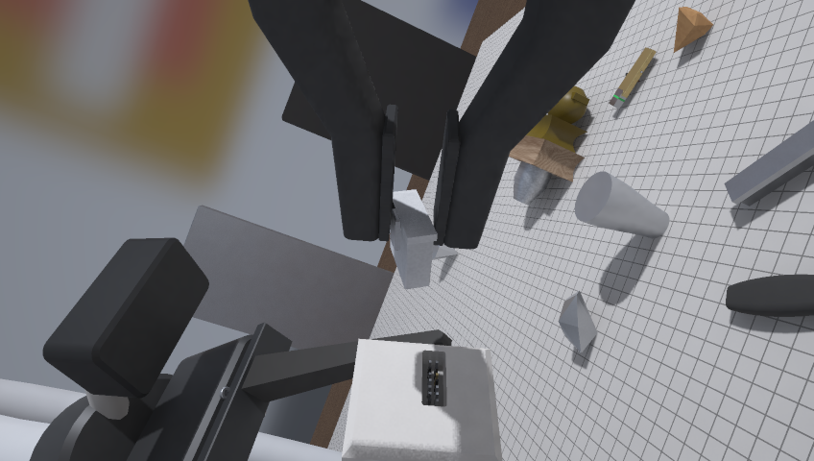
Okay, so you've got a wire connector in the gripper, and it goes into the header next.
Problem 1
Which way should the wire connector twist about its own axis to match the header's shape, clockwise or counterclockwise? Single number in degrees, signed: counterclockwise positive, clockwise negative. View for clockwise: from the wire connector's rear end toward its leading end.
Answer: -17
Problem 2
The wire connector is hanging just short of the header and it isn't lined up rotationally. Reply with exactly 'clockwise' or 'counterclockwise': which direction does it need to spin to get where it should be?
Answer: clockwise
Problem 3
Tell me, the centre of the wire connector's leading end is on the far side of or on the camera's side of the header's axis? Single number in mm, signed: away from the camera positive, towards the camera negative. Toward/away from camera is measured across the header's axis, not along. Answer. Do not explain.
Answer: 14
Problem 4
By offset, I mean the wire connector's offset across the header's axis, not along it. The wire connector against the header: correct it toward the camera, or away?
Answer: toward the camera
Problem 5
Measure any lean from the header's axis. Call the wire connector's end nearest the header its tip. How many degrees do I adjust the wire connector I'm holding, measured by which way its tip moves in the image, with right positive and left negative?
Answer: -2°
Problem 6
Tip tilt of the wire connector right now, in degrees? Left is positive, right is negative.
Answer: -2°
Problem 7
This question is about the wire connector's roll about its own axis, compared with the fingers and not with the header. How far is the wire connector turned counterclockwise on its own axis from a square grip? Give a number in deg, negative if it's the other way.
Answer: 17
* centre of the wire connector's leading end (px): (409, 265)
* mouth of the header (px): (434, 377)
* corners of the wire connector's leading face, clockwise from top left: (389, 246), (412, 243), (430, 286), (404, 290)
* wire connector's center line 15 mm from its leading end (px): (411, 220)
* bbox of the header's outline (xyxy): [421, 350, 447, 406]
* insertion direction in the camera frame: [-0.07, 0.76, 0.65]
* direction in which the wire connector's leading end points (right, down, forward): [-0.04, 0.78, 0.62]
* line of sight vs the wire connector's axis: 47 degrees
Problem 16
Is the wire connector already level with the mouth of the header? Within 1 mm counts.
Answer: no
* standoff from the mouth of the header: 28 mm
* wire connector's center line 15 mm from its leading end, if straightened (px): (413, 221)
